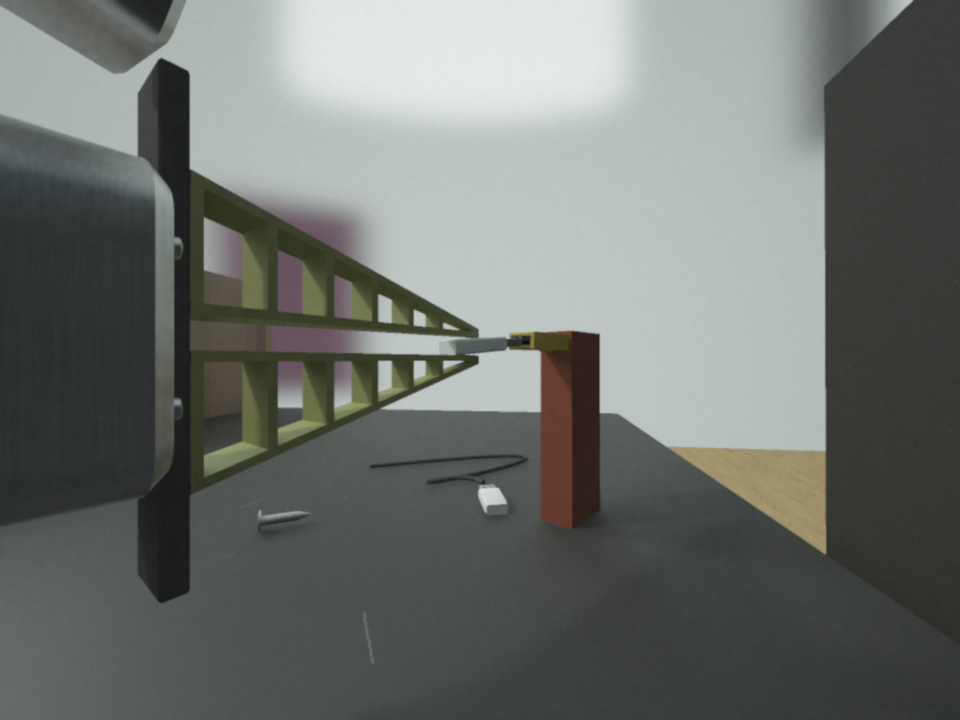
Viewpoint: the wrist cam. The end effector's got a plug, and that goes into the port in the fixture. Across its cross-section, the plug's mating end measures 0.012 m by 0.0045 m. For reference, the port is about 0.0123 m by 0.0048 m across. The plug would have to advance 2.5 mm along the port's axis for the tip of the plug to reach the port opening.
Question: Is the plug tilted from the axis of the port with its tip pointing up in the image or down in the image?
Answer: up
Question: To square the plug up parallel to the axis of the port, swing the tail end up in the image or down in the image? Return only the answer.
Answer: up
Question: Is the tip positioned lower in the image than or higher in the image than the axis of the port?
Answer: lower
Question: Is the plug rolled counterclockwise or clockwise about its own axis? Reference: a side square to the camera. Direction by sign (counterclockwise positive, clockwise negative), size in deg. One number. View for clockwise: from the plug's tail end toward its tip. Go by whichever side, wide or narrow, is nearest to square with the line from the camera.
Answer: -2
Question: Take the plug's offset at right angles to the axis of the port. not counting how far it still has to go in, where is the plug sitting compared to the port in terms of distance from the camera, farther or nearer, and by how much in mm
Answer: farther, 2.8 mm
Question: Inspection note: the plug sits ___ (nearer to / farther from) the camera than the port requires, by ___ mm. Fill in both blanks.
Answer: Farther from, 2.8 mm
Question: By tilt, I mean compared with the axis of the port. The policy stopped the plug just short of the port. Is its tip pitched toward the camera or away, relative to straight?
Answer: Its tip is pitched toward the camera.
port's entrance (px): [521, 340]
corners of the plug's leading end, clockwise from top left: [506, 338], [521, 337], [522, 346], [506, 346]
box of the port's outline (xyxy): [511, 335, 530, 345]
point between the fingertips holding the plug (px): [475, 346]
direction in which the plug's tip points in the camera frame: [0.77, -0.09, 0.63]
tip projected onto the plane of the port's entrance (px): [516, 342]
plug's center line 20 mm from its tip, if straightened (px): [490, 340]
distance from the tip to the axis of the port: 0.0029 m
